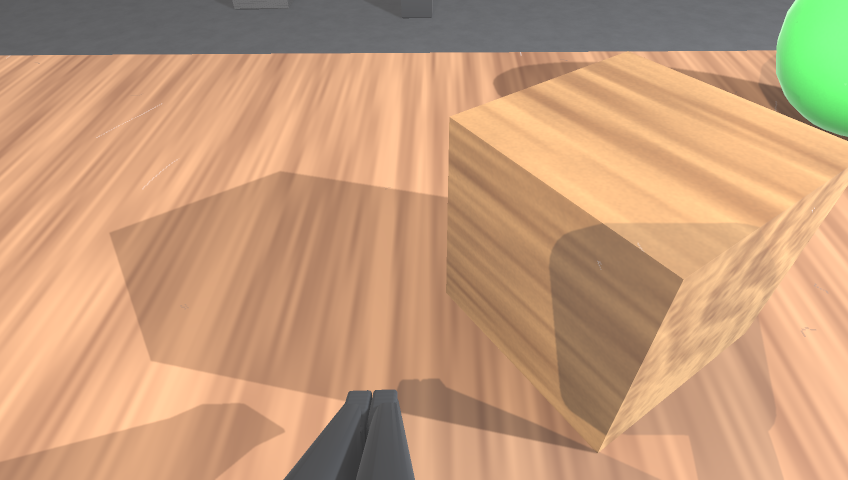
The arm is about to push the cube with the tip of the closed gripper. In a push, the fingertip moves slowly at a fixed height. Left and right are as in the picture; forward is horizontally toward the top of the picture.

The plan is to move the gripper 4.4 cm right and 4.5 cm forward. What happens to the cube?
It slides, and turns clockwise by about 25° (seen from above).
